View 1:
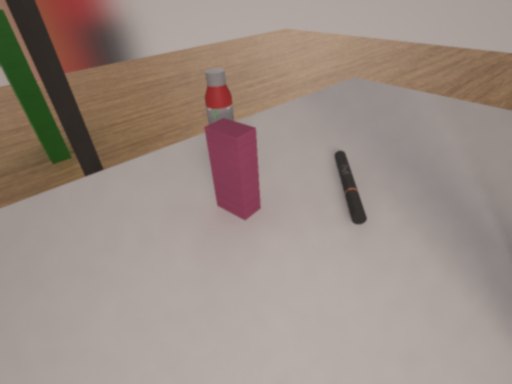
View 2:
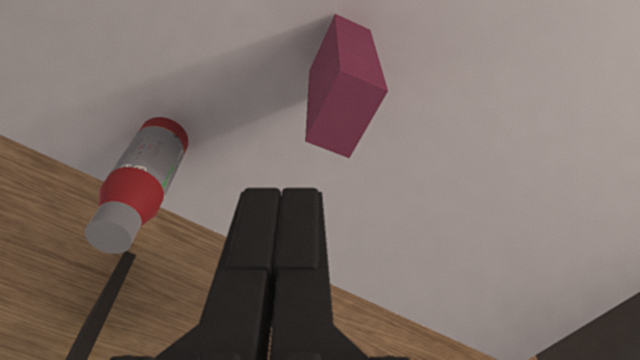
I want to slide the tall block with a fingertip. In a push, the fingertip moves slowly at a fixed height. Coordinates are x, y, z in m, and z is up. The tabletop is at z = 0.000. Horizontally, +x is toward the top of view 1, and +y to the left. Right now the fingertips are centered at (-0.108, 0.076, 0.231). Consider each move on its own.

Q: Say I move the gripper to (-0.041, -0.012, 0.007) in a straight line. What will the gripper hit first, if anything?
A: The marker

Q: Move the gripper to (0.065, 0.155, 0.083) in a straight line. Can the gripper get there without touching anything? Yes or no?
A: No
